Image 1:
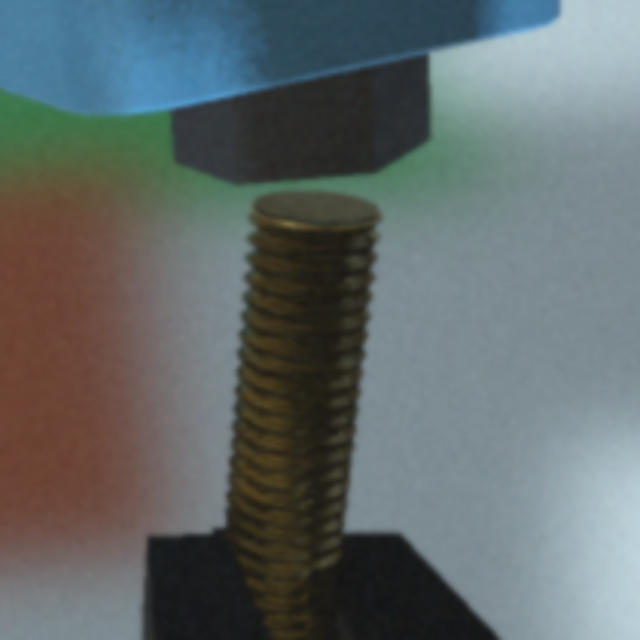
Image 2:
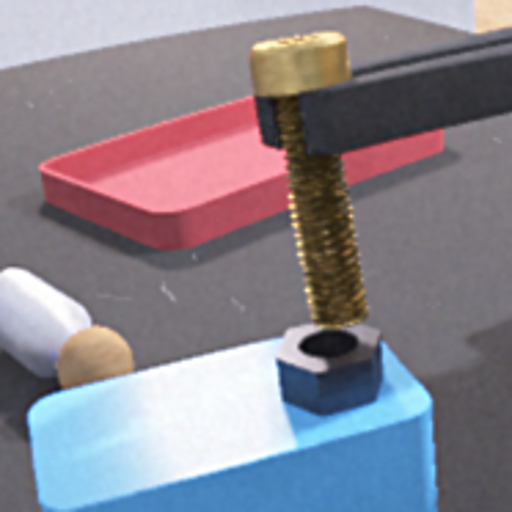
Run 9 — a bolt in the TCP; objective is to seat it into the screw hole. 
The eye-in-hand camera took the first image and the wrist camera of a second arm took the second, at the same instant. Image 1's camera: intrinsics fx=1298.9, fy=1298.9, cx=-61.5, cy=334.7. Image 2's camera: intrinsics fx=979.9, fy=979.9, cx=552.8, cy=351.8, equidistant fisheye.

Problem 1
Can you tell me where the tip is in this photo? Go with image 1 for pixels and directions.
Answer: (315, 205)

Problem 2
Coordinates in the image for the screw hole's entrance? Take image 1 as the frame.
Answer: (299, 151)

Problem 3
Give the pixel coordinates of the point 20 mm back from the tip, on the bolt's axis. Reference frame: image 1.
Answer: (295, 406)

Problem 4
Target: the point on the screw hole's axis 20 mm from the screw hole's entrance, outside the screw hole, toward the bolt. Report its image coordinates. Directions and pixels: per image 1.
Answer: (308, 351)

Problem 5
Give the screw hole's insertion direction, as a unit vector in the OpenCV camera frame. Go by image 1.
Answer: [-0.14, -0.93, -0.35]

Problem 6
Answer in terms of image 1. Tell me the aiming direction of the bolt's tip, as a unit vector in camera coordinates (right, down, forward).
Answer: [-0.01, -0.93, -0.36]

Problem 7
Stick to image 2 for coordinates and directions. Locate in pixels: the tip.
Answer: (340, 319)

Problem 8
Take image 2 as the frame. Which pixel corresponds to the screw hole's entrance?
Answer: (328, 343)

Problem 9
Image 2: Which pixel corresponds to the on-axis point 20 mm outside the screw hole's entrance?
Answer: (319, 252)

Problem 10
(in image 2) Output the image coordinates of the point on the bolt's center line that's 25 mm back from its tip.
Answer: (320, 200)

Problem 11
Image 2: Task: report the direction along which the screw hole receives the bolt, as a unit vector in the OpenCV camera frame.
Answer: [-0.02, 0.87, 0.49]

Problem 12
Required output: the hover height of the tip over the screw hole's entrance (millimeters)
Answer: 4

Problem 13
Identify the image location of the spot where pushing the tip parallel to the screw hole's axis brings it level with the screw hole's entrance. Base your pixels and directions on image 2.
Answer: (342, 338)

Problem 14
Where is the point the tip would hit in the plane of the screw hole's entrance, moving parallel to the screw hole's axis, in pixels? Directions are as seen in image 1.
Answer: (313, 159)

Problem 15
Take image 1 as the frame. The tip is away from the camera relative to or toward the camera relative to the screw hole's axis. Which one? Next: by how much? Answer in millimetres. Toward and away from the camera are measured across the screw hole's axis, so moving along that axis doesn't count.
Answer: 3 mm toward

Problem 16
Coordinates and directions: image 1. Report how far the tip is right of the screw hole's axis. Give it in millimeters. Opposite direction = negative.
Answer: 1

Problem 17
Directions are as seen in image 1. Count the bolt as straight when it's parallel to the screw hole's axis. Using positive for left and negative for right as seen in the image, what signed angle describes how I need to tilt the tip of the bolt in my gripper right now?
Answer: 8°

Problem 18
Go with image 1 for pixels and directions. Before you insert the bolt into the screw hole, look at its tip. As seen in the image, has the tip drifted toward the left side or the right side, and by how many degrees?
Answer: The right side, 8 degrees
